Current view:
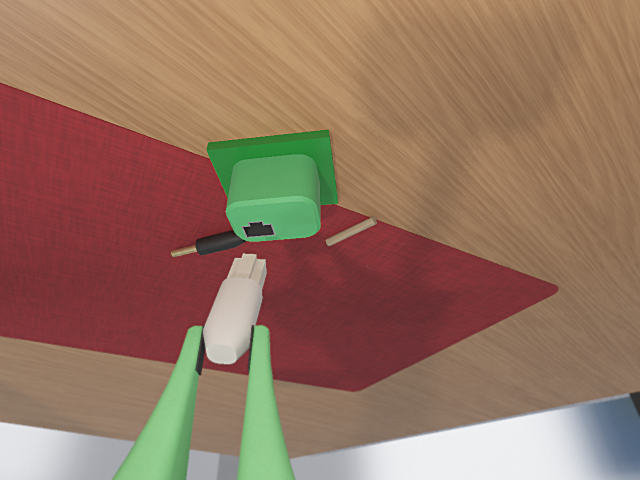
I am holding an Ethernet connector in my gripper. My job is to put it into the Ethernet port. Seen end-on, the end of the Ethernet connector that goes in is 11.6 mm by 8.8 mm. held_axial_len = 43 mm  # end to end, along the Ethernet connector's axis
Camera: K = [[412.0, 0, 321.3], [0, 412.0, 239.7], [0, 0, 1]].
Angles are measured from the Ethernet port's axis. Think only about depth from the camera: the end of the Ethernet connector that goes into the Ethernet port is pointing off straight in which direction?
Away from the camera
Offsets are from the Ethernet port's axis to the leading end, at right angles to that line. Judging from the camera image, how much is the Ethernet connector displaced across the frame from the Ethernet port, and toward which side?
1.7 mm toward the left
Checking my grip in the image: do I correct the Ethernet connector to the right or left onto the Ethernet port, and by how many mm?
Right, 1.7 mm
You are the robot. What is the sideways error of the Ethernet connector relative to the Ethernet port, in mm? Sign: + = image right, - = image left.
-1.7 mm
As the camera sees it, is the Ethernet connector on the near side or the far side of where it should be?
the near side
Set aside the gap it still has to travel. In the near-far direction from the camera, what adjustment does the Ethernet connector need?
Move it farther from the camera.
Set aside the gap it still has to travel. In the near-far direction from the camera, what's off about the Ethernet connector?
It's too near the camera.
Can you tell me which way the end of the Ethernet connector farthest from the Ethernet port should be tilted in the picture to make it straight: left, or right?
Right
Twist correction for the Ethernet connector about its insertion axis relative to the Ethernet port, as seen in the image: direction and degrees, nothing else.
counterclockwise 8°
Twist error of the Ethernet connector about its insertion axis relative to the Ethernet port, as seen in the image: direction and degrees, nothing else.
clockwise 8°
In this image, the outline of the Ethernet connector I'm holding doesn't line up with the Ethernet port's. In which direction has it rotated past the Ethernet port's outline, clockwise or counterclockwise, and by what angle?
Clockwise, 8°.
